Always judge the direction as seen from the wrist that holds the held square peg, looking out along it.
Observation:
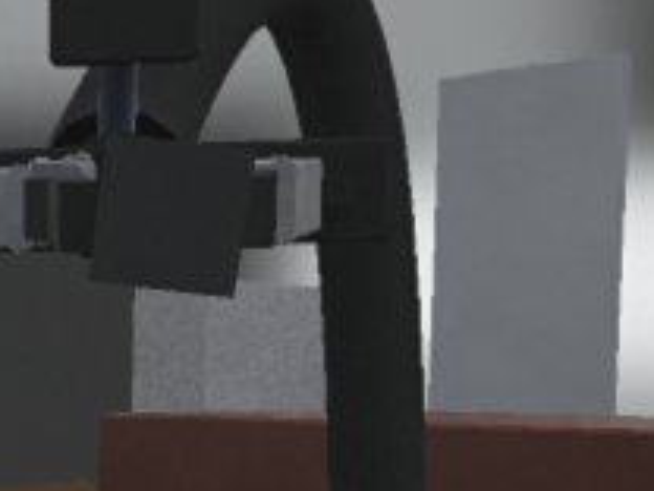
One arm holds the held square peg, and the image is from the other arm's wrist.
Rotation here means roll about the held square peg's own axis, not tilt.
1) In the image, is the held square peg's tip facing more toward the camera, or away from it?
toward
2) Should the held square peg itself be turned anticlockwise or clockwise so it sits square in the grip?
clockwise
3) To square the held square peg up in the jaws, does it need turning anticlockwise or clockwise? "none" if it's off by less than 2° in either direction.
clockwise
